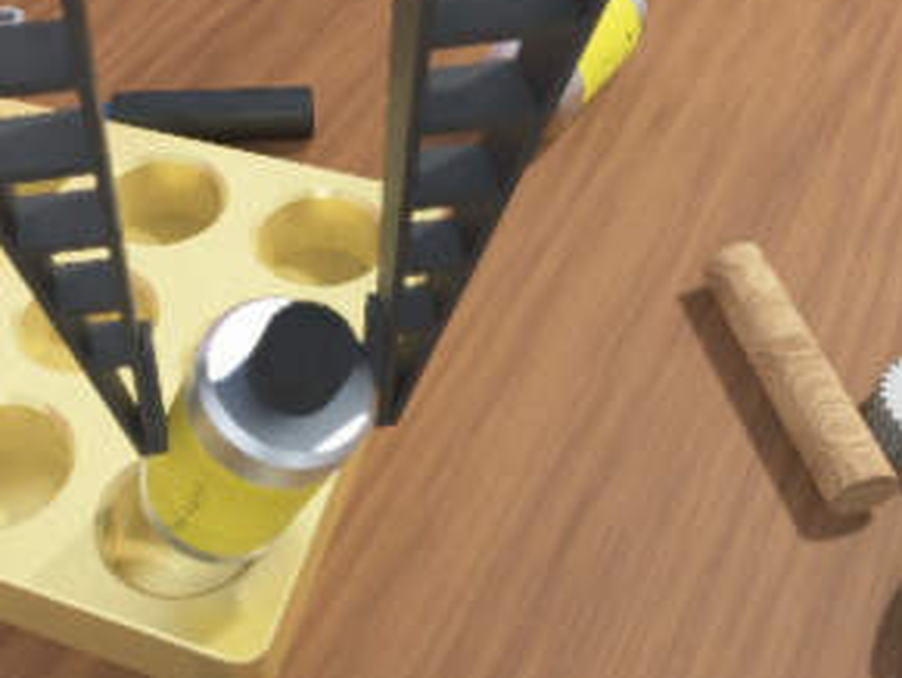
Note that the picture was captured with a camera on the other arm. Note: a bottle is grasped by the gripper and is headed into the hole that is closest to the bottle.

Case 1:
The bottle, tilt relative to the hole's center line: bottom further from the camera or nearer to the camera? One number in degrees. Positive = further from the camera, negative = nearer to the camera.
14
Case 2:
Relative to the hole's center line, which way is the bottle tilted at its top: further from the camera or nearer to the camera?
nearer
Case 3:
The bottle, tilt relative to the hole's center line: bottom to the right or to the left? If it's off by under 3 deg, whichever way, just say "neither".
left
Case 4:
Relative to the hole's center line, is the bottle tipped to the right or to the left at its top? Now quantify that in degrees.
15 deg right
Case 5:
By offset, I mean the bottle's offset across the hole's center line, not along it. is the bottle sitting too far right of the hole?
yes
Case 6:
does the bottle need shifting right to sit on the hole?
no
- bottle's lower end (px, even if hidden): (213, 492)
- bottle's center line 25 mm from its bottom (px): (241, 450)
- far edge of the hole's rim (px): (172, 455)
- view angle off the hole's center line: 32 deg
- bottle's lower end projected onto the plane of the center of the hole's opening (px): (215, 508)
